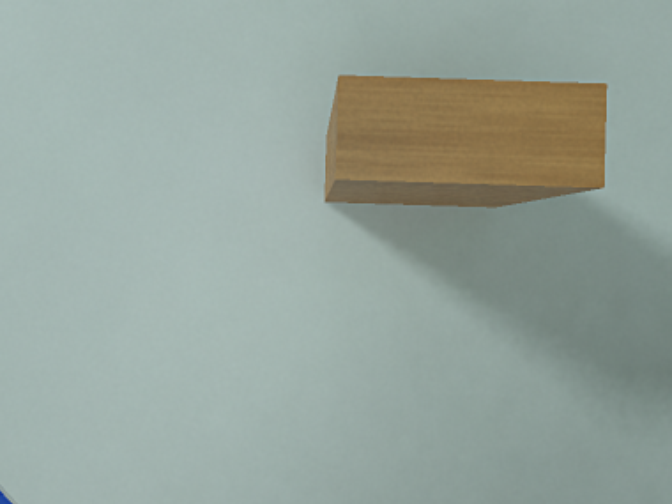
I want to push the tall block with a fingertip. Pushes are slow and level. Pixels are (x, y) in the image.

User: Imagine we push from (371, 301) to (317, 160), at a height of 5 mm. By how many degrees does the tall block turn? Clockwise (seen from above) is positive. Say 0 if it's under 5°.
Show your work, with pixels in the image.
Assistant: In the image, it goes mostly up.
The center of mass is at (434, 156). Projected to the push's height, it's at (412, 170).
The push's line passes left of the center of mass.
Pushing up, left of the center of mass, turns it clockwise.
Answer: 24
